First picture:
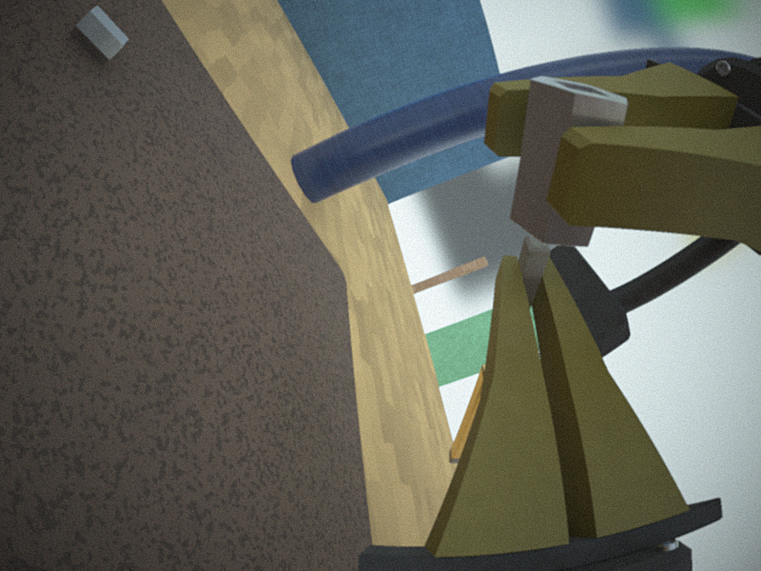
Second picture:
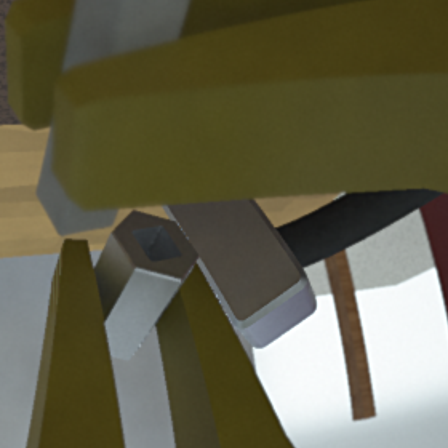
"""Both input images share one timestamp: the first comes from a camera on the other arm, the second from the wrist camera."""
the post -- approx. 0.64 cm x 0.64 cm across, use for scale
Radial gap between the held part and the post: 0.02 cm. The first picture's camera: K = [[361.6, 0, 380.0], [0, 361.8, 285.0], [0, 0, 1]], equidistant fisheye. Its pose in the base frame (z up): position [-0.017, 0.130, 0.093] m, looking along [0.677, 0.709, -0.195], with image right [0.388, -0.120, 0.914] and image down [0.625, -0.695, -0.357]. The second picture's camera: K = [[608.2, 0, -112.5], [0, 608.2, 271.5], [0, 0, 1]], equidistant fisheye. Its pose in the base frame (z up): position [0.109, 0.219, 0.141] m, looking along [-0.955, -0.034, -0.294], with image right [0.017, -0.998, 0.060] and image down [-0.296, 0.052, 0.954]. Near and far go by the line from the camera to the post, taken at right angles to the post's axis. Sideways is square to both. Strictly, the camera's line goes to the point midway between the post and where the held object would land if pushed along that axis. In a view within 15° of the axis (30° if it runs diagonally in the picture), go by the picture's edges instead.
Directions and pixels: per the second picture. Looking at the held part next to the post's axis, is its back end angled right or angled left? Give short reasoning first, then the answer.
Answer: Leading end at (157, 243)
20 mm back along its center line: (115, 316)
If it were straight, that would be at (121, 314)
The difference has a component of 4.8 px left
At about 5.33 px/mm, that's 4.8 / 5.33 = 0.9 mm
Its back end leans asin(0.9 / 20) = 3° that way, so its leading end points right
=> left

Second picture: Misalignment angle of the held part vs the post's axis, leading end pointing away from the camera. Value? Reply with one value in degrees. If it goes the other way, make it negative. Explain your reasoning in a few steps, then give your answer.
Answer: Leading end at (157, 243)
20 mm back along its center line: (115, 316)
If it were straight, that would be at (121, 314)
The difference has a component of 4.4 px closer to the camera
At about 4.23 px/mm, that's 4.4 / 4.23 = 1.0 mm
Its back end leans asin(1.0 / 20) = 3° that way, so its leading end points farther from the camera
=> 3

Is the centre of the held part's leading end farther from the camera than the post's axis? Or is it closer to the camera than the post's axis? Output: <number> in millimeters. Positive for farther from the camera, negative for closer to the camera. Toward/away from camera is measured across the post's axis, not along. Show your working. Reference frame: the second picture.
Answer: Leading end at (157, 243), post at (72, 214)
Gap along the axis ≈ 24.6 mm
Pushed straight on, it lands at (211, 121)
Its miss has a component of 137.6 px farther from the camera
Scale that way ≈ 5.02 px/mm
Offset = 137.6 / 5.02 = 27.4 mm
=> 27.4

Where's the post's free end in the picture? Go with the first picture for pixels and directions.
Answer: (538, 241)

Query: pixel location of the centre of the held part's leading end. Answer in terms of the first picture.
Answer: (553, 223)

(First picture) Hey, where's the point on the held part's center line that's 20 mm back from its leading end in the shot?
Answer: (578, 107)

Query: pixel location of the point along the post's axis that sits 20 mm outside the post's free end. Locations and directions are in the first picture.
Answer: (555, 176)

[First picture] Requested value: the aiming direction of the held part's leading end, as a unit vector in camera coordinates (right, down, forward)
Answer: [0.02, 0.76, 0.65]

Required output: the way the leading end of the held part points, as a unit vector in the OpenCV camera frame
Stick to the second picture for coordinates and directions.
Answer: [0.06, -0.63, -0.77]

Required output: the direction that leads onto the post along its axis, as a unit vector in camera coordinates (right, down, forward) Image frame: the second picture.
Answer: [-0.01, -0.62, -0.79]

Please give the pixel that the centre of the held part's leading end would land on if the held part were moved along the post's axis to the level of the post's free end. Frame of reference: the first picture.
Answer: (520, 319)
